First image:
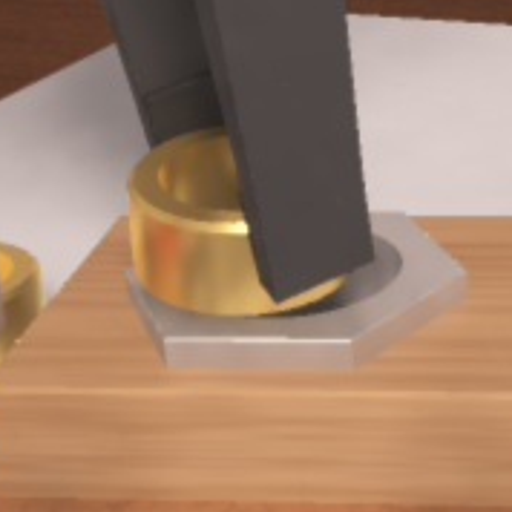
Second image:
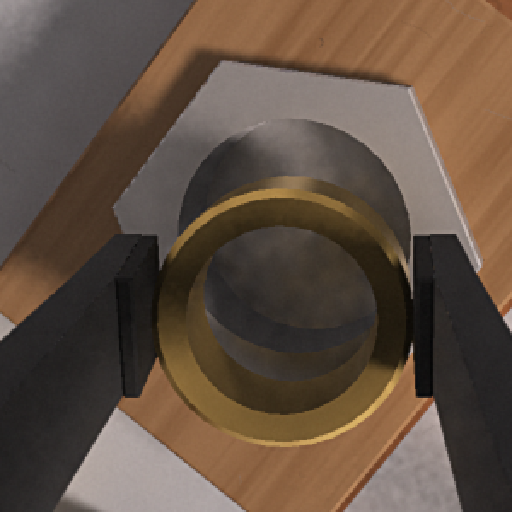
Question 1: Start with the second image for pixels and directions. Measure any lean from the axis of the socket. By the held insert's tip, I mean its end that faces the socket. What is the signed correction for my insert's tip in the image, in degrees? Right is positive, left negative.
7°

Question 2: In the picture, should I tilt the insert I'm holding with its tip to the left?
No

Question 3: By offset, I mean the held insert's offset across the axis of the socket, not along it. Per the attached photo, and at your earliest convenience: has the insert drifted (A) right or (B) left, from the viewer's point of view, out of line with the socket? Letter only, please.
A

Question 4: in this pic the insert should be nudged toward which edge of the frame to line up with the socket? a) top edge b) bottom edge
a

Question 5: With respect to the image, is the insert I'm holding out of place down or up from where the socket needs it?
down

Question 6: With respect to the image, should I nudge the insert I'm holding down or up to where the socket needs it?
up
